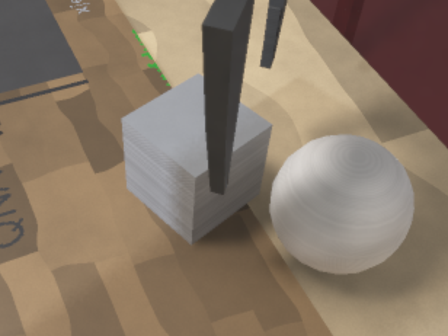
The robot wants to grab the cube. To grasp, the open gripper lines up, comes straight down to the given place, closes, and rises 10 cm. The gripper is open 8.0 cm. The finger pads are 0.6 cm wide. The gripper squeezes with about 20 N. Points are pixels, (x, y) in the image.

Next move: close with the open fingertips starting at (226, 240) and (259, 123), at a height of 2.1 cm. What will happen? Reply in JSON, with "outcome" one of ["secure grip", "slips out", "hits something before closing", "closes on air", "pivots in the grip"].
{"outcome": "slips out"}
